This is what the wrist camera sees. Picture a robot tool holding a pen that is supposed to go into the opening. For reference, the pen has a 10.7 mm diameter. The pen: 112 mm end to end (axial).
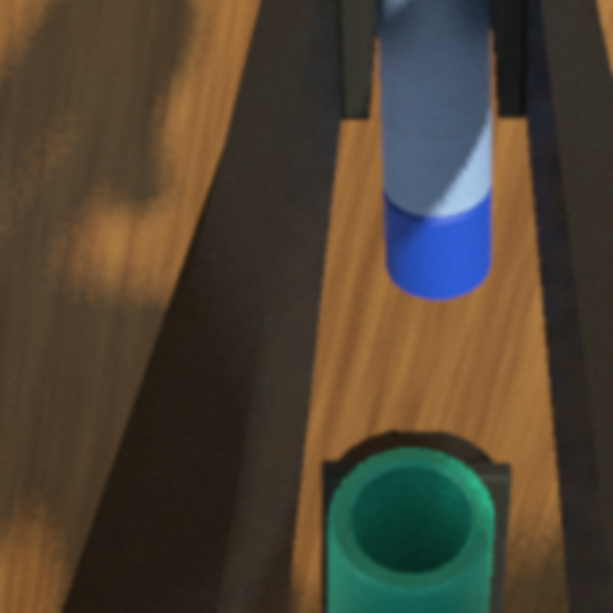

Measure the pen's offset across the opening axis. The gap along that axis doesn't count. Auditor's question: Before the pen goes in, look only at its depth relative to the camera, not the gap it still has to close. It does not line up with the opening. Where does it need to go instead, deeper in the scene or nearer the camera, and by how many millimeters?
Nearer the camera, 11.0 mm

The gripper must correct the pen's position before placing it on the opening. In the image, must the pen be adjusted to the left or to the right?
To the left

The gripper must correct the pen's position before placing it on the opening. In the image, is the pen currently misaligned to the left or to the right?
To the right

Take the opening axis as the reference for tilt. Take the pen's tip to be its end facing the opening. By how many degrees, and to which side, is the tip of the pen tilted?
3° to the right

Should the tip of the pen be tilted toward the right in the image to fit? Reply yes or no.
no

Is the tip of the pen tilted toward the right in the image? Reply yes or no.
yes
